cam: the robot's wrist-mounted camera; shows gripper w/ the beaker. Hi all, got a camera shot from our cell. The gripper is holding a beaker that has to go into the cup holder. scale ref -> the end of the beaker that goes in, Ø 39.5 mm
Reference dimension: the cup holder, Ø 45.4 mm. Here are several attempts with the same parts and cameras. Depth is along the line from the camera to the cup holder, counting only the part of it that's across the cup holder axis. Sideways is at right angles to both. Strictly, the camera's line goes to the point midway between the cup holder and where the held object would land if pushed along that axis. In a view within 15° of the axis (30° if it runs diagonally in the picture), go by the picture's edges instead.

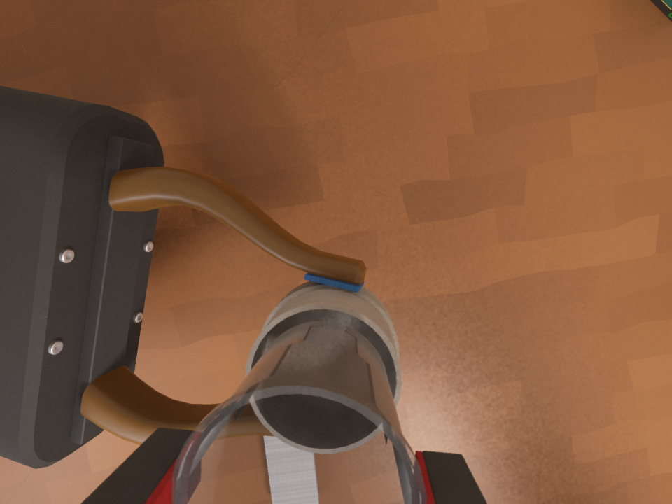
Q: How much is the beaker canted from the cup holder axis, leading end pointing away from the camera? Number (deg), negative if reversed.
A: 0
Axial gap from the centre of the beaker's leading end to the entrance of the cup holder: 2.5 mm

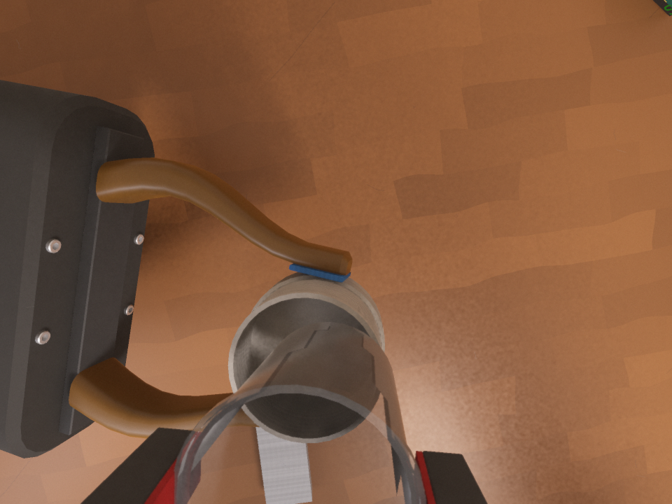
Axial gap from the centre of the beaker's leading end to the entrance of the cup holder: 2.5 mm

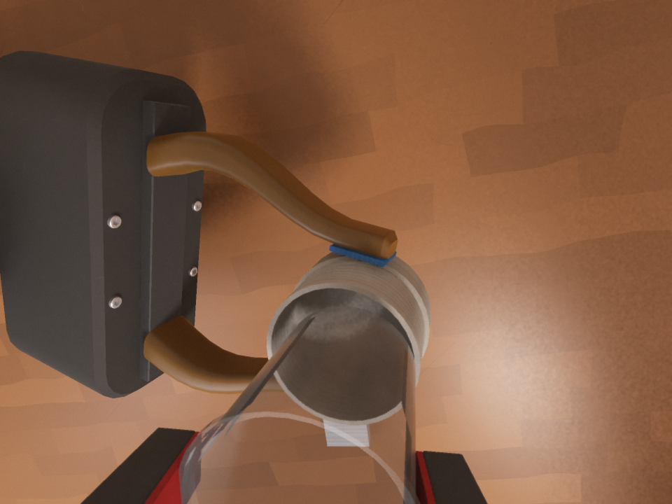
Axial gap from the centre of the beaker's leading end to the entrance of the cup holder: 3.1 mm

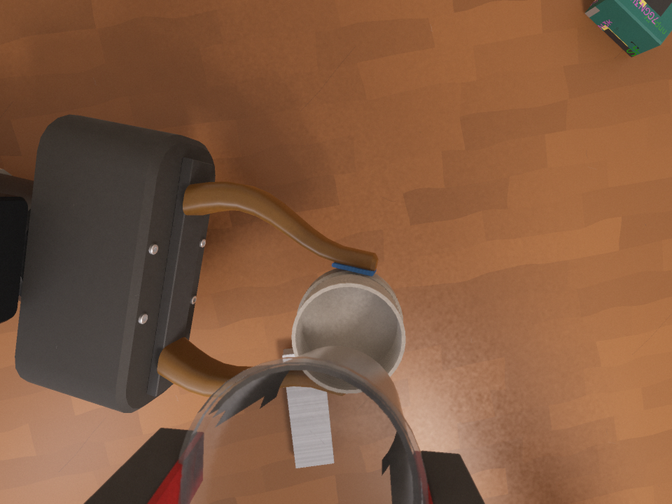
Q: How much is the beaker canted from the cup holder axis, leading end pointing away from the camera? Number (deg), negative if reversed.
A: +13
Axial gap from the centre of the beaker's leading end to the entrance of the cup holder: 50.0 mm

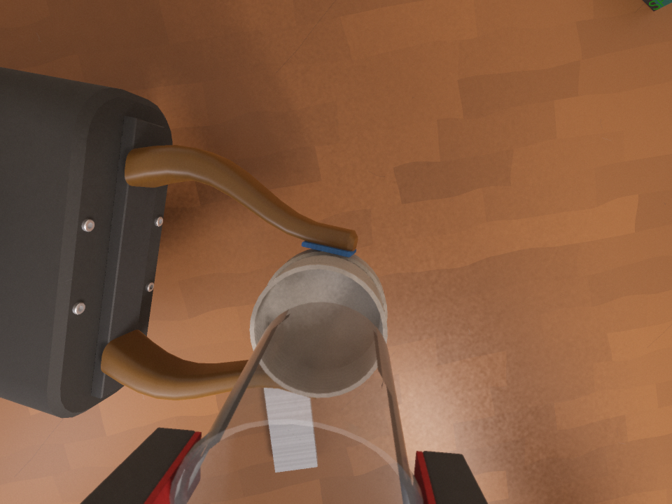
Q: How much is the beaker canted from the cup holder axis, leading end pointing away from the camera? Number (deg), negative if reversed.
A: -10
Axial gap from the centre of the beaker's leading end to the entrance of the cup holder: 21.2 mm
